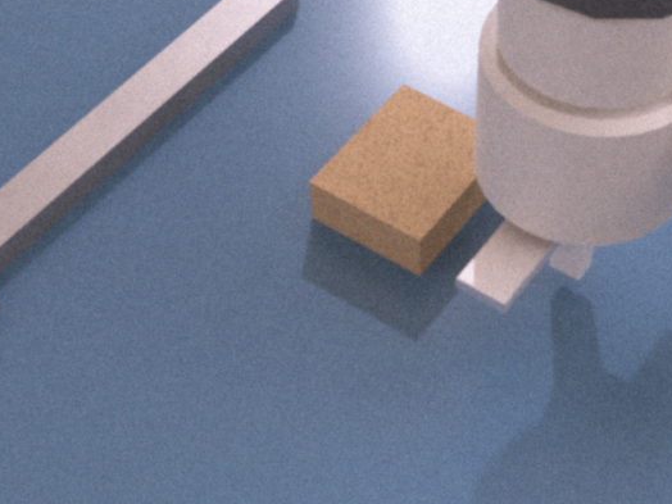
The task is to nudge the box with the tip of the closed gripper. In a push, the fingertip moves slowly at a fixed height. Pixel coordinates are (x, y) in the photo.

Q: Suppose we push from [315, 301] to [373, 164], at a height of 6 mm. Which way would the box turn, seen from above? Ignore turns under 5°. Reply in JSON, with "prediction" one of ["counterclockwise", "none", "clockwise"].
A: {"prediction": "clockwise"}
